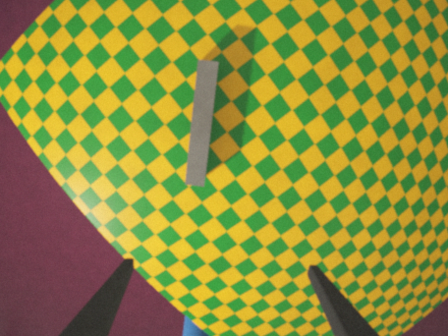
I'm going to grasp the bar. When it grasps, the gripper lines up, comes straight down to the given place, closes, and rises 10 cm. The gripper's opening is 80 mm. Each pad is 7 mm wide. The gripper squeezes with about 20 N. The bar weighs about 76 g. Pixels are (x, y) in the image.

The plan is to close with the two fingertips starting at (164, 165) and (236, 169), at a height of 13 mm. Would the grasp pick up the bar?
Yes.
